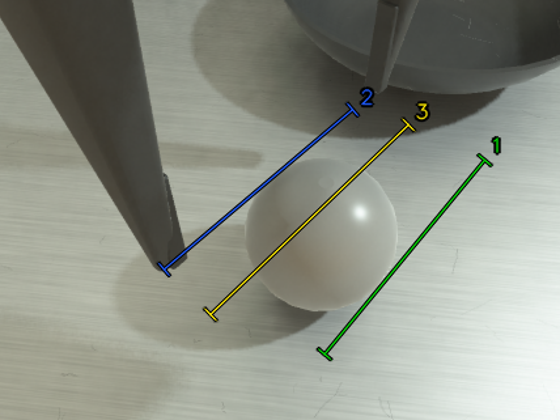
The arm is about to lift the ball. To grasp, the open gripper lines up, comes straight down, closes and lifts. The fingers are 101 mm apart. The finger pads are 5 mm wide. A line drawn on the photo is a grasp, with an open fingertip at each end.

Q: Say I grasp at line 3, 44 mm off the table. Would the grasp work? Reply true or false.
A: false
